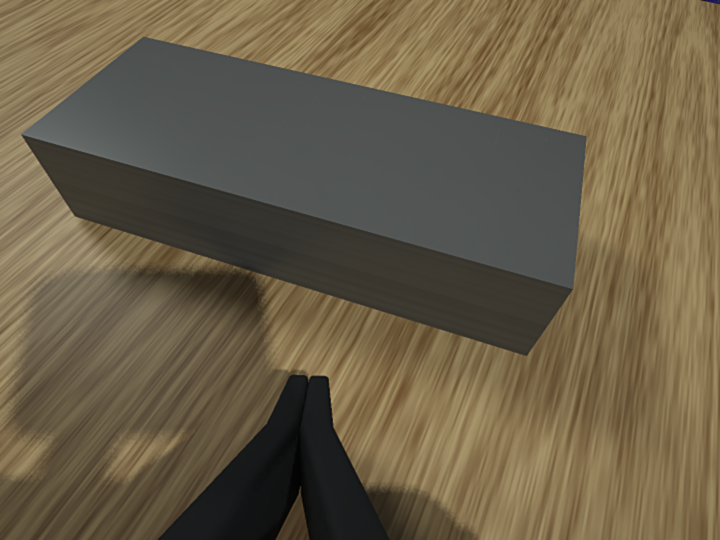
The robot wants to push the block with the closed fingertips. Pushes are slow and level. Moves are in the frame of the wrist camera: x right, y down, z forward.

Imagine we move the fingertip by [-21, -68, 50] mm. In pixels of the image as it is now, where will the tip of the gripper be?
[261, 166]

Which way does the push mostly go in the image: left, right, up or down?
up

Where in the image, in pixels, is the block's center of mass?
[314, 179]

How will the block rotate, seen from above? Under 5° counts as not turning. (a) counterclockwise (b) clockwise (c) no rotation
b

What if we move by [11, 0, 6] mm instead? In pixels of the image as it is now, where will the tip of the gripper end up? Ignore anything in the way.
[354, 402]

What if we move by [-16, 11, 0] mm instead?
[239, 458]
